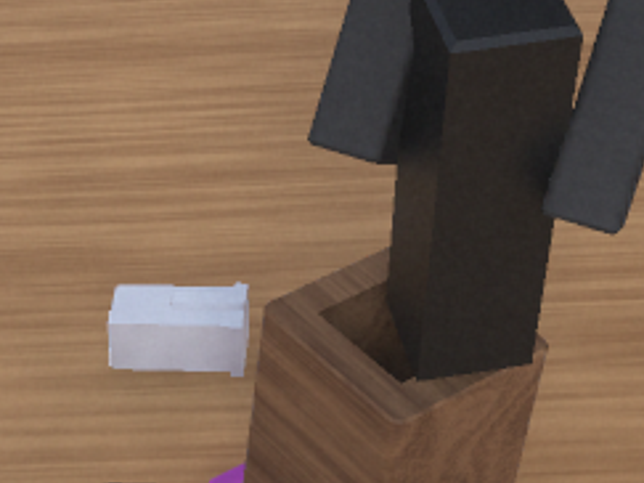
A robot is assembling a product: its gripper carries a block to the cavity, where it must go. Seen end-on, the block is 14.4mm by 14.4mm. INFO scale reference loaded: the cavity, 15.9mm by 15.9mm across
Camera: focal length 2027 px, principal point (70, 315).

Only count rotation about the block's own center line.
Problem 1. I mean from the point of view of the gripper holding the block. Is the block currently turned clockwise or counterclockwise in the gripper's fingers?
Counterclockwise
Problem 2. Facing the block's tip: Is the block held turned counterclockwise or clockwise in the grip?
Clockwise
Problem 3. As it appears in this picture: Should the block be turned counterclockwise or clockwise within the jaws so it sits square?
Clockwise
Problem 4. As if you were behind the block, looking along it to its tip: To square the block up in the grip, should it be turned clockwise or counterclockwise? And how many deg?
Clockwise, 32°
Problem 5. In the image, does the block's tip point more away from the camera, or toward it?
Away
